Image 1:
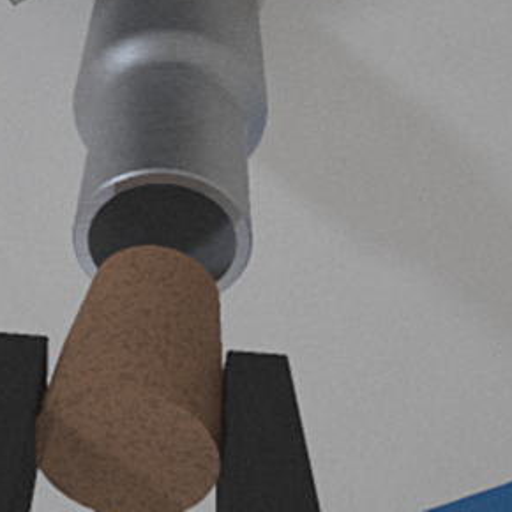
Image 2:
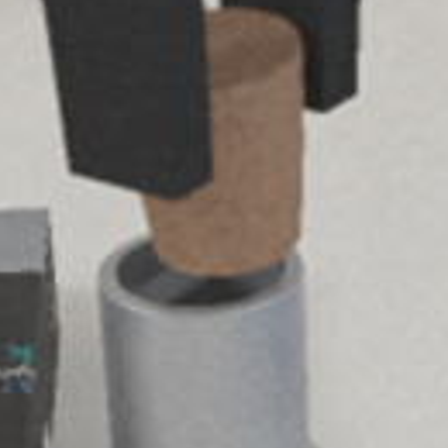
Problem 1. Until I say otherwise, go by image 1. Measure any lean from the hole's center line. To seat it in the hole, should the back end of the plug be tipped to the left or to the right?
right
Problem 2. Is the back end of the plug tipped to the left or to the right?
left
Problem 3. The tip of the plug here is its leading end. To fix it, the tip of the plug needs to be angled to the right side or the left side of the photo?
It needs to be angled to the left side.
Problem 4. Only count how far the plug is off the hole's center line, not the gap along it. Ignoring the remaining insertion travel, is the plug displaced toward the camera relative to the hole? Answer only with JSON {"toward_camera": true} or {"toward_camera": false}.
{"toward_camera": false}
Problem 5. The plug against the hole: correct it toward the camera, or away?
toward the camera
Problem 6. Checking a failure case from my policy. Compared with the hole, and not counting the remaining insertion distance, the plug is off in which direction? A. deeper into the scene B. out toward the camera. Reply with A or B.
A
